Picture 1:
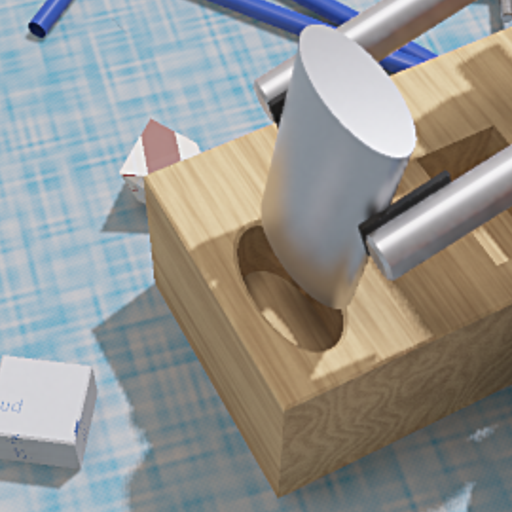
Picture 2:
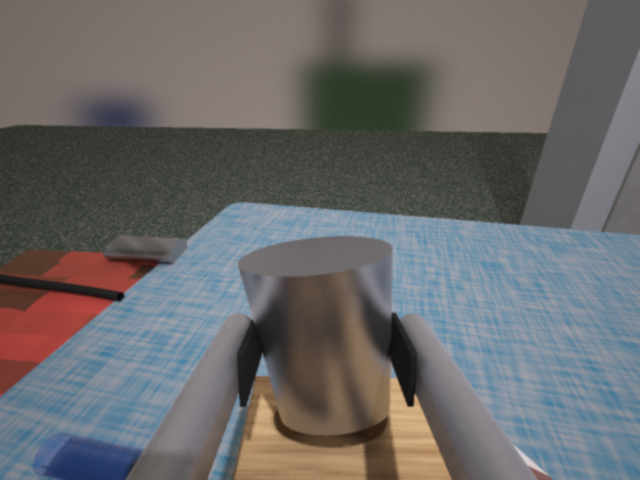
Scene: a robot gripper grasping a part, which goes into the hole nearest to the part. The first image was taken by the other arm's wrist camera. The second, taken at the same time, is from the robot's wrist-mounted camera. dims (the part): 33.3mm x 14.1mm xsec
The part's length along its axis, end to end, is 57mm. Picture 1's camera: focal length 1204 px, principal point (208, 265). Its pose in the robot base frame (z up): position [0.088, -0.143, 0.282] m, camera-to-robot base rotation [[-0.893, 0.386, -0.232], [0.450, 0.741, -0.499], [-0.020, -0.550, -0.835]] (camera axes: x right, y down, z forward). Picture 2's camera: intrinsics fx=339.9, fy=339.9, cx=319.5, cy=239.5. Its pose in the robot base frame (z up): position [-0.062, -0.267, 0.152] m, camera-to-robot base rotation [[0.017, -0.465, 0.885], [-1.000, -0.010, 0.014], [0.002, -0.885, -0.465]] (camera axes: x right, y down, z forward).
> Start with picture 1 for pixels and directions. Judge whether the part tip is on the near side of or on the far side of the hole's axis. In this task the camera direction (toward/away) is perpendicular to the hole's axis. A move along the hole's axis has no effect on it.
Far side
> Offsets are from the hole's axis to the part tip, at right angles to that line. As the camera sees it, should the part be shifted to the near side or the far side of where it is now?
the near side
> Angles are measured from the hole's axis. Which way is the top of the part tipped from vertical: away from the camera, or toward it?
toward
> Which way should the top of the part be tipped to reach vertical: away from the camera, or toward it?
away
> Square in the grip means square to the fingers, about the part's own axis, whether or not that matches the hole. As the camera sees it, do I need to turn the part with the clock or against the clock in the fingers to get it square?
with
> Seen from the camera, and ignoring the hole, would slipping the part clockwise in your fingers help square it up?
Yes
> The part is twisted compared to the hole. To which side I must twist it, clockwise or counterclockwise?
Clockwise
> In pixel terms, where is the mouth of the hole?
(289, 283)
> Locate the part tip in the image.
(306, 249)
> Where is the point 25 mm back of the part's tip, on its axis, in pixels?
(325, 187)
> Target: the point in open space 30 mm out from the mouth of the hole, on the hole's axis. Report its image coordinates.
(294, 206)
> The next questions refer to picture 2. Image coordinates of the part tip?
(335, 411)
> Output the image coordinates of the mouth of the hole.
(330, 416)
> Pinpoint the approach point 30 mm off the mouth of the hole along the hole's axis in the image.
(331, 349)
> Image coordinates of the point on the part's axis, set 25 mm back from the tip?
(327, 356)
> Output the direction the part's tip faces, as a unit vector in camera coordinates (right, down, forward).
[0.10, 0.85, 0.53]
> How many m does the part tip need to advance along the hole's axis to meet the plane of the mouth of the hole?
0.0094 m
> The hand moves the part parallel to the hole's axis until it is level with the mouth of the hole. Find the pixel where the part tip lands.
(334, 430)
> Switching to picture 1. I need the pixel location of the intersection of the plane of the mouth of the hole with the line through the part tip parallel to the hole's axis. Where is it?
(304, 271)
